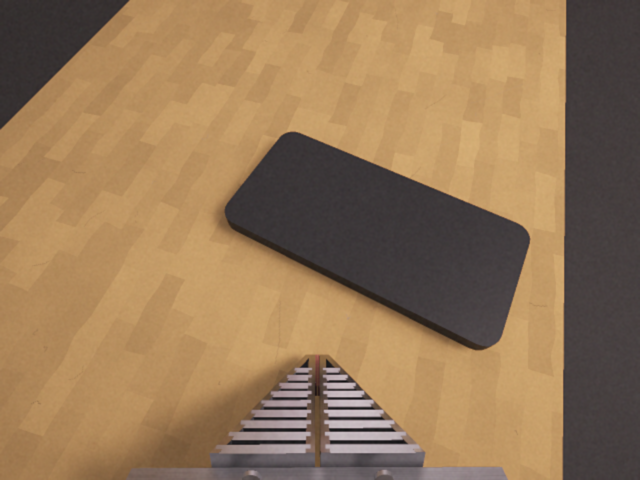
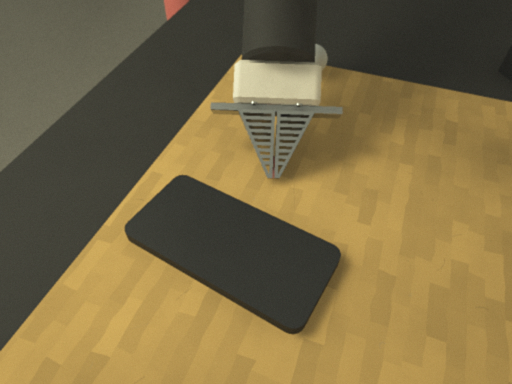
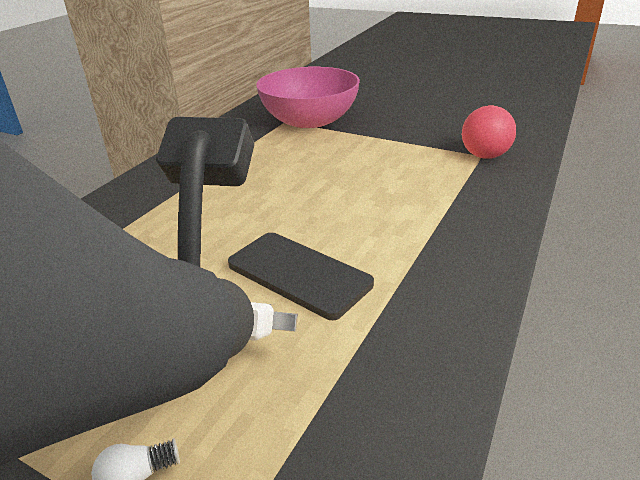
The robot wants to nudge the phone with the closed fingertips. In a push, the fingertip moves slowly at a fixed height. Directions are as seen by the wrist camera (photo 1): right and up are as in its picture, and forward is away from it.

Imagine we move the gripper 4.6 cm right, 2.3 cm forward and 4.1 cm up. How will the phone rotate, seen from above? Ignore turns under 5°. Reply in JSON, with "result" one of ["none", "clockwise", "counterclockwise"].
{"result": "counterclockwise"}

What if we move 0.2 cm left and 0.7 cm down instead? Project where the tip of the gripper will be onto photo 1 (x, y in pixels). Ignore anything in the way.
[311, 376]
